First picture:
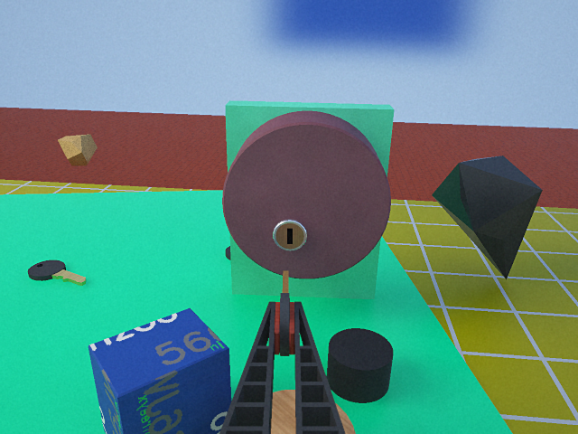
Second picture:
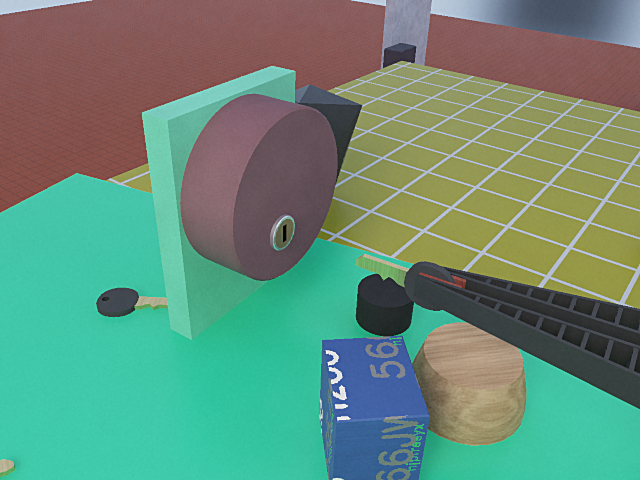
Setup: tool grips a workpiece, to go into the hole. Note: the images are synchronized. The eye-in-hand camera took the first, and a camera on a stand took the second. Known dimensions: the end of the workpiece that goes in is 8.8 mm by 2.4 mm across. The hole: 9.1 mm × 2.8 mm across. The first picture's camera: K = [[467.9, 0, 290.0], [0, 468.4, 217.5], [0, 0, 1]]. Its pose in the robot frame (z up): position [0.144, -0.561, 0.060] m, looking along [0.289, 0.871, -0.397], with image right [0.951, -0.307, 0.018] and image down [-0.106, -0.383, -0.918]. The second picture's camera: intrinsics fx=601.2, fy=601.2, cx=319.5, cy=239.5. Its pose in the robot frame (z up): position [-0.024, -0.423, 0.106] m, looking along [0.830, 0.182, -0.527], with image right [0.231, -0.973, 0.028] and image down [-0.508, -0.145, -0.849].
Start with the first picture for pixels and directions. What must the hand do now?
Tilt the workpiece's rear end 2 degrees to the left, pivoting on its tip. Then push it straight in.

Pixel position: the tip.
(285,276)

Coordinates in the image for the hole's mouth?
(289,236)

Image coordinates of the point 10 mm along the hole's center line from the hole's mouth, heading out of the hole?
(289,244)

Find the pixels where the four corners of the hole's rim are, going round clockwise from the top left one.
(287,228), (292,228), (292,244), (287,244)

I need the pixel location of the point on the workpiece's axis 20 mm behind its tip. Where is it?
(285,301)

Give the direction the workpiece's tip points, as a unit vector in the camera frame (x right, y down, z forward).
[0.00, -0.39, 0.92]

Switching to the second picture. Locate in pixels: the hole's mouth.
(284,233)

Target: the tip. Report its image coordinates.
(357,261)

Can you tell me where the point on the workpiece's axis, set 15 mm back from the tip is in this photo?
(387,271)

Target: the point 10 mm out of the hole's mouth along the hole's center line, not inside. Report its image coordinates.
(301,239)

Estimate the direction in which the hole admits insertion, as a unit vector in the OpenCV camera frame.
[-0.83, -0.31, 0.46]

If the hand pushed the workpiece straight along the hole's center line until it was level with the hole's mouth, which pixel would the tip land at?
(284,233)

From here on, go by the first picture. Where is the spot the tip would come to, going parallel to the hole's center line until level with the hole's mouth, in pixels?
(289,236)
